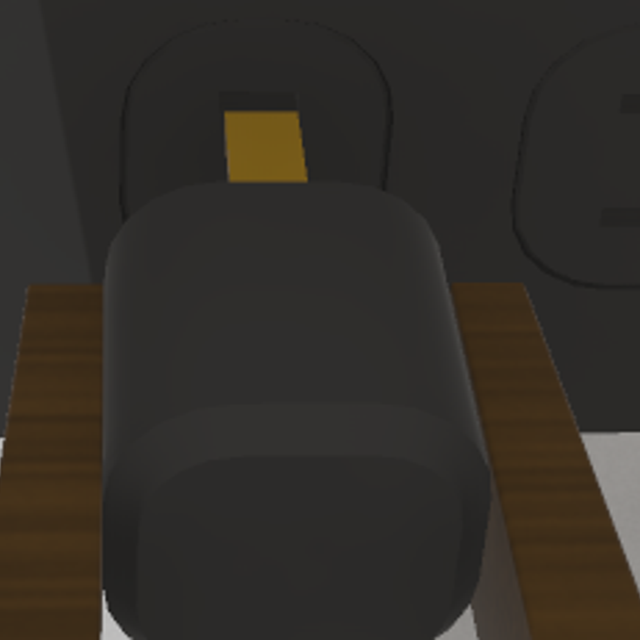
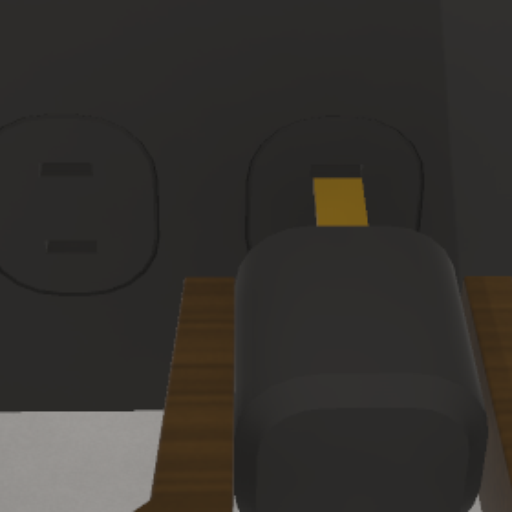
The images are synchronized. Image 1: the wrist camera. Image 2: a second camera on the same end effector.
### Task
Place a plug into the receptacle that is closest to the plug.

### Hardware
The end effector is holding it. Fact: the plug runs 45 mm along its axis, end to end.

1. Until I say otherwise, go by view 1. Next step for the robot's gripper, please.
It's lined up and straight, so slide it straight in.
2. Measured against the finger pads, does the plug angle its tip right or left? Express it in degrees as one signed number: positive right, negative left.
0
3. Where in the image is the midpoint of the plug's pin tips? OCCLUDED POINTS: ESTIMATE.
(256, 176)
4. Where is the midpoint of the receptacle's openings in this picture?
(255, 161)
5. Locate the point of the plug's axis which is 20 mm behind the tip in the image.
(272, 326)
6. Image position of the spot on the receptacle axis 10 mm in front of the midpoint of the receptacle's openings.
(262, 231)
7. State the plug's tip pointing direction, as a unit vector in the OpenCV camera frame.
[-0.06, -0.51, 0.86]
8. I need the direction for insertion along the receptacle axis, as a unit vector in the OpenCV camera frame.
[-0.06, -0.51, 0.86]
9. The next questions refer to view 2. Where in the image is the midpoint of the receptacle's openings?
(334, 209)
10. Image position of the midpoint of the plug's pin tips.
(335, 220)
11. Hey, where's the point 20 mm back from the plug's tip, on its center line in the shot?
(345, 320)
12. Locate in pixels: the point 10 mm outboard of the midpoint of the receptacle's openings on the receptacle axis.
(338, 255)
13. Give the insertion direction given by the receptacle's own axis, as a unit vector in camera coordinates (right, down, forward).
[-0.06, -0.50, 0.86]
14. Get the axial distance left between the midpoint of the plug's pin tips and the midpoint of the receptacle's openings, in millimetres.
2.3
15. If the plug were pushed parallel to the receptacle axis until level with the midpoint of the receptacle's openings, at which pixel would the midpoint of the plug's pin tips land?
(334, 210)
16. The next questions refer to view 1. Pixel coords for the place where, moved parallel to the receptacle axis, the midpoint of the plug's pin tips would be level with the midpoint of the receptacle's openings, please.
(255, 160)
